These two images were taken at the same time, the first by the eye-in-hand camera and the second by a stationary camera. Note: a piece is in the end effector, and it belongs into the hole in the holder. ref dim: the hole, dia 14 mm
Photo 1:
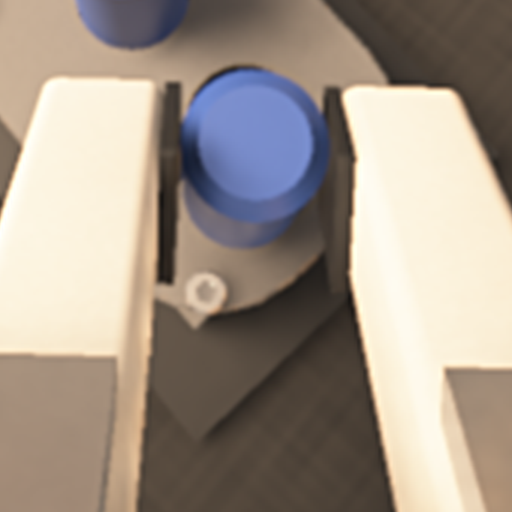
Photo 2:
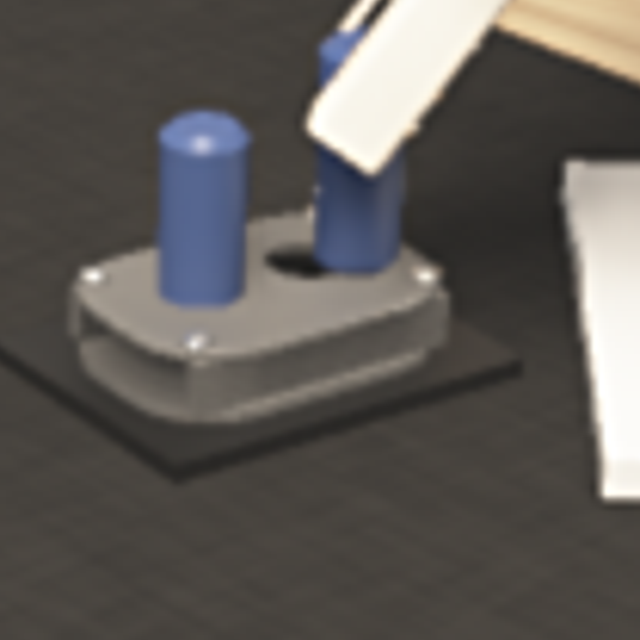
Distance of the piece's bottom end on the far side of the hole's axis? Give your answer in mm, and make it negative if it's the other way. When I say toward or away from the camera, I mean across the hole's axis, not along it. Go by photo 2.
-1.0
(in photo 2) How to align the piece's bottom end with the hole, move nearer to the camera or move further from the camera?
Further
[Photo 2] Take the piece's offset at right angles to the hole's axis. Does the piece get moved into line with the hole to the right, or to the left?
left
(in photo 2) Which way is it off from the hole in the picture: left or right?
Right
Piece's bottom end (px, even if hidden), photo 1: (240, 189)
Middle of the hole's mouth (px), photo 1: (244, 122)
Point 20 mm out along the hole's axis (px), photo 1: (251, 92)
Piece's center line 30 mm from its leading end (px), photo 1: (251, 153)
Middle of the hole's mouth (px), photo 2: (307, 260)
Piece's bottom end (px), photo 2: (355, 263)
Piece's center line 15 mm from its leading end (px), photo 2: (359, 176)
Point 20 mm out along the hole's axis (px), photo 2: (312, 143)
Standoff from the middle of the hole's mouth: 0.2 mm
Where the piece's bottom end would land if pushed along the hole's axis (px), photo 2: (355, 264)
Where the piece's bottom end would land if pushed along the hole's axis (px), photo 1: (240, 189)
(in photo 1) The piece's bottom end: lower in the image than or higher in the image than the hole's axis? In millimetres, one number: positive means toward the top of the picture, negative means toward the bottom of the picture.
-7.6
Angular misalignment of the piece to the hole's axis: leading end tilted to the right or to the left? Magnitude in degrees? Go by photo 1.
0 degrees
